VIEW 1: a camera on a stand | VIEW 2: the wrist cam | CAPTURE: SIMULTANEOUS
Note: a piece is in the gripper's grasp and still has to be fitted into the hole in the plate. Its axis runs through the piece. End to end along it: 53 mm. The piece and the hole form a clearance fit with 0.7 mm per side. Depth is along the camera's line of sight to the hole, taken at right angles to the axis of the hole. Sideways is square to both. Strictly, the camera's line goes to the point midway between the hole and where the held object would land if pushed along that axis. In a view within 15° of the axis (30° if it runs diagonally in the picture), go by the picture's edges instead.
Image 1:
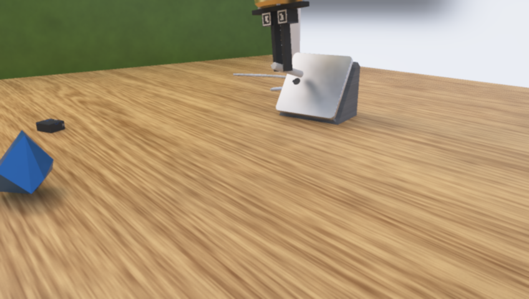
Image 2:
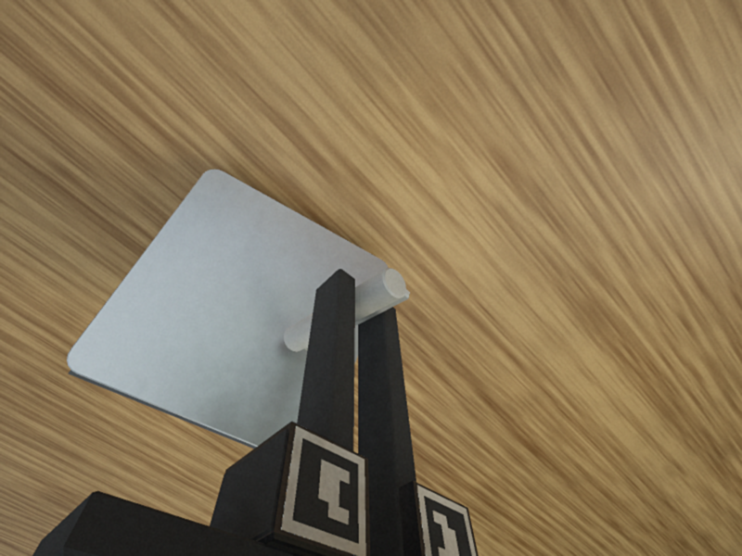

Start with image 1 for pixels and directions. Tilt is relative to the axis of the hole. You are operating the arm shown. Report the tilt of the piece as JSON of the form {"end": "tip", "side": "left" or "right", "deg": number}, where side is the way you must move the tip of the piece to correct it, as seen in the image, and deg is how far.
{"end": "tip", "side": "left", "deg": 22}
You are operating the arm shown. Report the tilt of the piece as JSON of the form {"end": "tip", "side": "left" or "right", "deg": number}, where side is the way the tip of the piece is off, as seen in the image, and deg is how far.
{"end": "tip", "side": "right", "deg": 22}
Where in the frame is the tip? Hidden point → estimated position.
(301, 74)
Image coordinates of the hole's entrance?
(296, 81)
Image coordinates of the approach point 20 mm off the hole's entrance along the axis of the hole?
(290, 74)
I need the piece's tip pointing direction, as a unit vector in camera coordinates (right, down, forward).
[0.73, 0.08, 0.68]
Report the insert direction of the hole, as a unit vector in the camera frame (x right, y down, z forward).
[0.47, 0.31, 0.83]
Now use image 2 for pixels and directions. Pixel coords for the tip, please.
(294, 339)
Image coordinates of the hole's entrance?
(316, 336)
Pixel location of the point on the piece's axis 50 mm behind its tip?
(389, 285)
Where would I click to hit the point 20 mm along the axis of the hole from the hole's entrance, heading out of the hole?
(331, 325)
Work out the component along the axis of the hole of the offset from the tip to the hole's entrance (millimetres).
8.7 mm
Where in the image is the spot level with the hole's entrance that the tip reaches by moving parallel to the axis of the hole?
(289, 343)
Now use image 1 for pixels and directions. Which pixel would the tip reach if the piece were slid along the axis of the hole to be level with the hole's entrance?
(303, 77)
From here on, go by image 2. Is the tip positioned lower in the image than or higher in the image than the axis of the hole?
Lower
